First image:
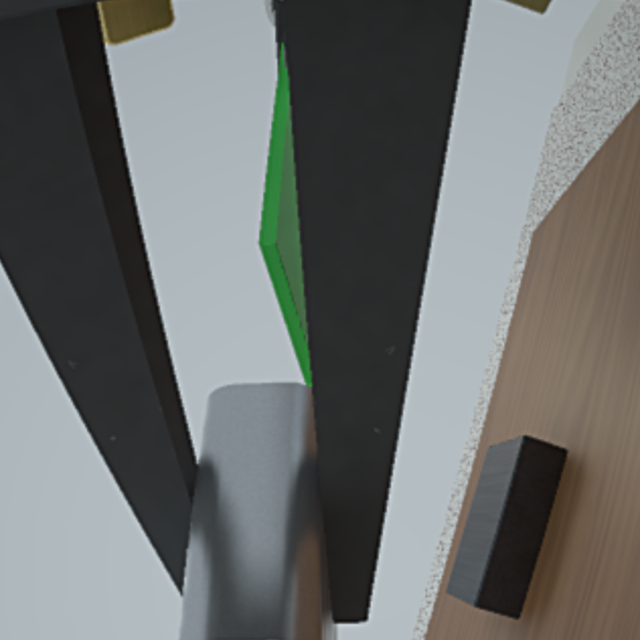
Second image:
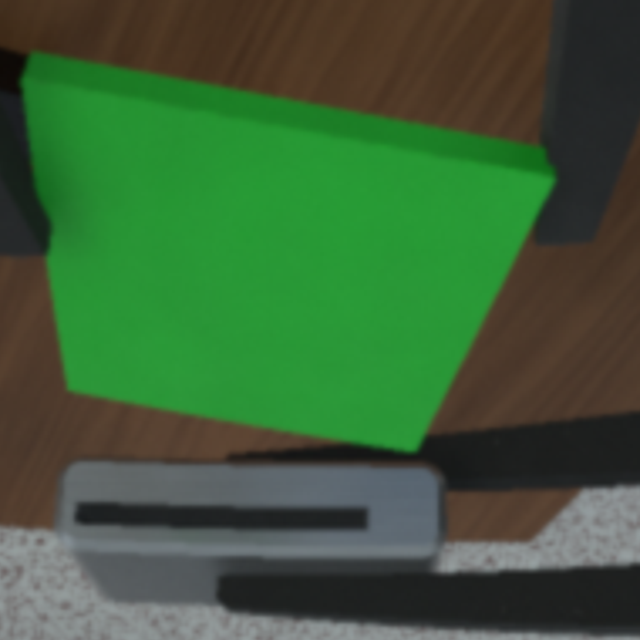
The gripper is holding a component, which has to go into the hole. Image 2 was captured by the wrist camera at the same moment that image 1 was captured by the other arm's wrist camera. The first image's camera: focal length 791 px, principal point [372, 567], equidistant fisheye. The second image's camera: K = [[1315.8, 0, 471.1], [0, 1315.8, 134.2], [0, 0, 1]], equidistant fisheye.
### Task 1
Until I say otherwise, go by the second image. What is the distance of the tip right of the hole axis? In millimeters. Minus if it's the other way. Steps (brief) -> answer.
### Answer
Tip at [243, 412], hole at [220, 517]
Gap along the axis ≈ 49.8 mm
Pushed straight in, it lands at [261, 504]
Its miss has a component of 43.4 px right
Scale that way ≈ 5.14 px/mm
Offset = 43.4 / 5.14 = 8.4 mm
Final answer: 8.4
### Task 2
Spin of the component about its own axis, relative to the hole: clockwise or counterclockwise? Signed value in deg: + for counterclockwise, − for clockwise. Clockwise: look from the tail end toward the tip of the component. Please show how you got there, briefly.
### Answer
Across its tip, its midline runs from [70, 380] to [416, 441]
Matched to the hole, that would run from [67, 400] to [417, 422]
So it's rolled about 7° clockwise
Final answer: -7
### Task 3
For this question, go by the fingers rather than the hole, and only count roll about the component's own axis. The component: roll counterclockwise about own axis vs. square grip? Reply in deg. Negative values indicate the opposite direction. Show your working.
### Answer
Across its tip, its midline runs from [70, 380] to [416, 441]
Square in the fingers, that would run from [67, 400] to [417, 421]
So it's rolled about 7° clockwise
Final answer: -7
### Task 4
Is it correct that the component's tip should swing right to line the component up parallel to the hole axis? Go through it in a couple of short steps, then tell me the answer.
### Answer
Tip at [243, 412]
50 mm back along its center line: [264, 271]
If it were straight, that would be at [215, 269]
The difference has a component of 47.2 px right
At about 7.93 px/mm, that's 47.2 / 7.93 = 6.0 mm
Its tail end leans asin(6.0 / 50) = 7° that way, so its tip points left
Final answer: yes
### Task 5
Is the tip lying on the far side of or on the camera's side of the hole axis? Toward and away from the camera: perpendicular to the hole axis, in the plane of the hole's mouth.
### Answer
far side
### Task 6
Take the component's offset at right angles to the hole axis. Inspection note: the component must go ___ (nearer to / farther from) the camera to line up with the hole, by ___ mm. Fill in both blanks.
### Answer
Nearer to, 0.7 mm
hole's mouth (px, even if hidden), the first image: [273, 520]
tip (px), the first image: [293, 325]
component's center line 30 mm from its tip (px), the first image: [298, 238]
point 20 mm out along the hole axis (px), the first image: [277, 444]
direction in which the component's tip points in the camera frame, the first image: [0.02, 0.93, -0.37]
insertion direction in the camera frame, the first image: [0.02, 0.87, -0.49]
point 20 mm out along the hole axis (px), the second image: [210, 486]
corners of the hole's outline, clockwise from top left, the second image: [75, 500], [368, 507], [368, 531], [74, 524]
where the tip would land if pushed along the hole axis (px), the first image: [283, 498]
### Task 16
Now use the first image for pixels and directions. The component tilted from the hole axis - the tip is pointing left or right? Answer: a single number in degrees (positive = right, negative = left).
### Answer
1
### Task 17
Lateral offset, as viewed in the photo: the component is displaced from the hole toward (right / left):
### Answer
Right
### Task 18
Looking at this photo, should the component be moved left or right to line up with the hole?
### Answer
It should be moved left.
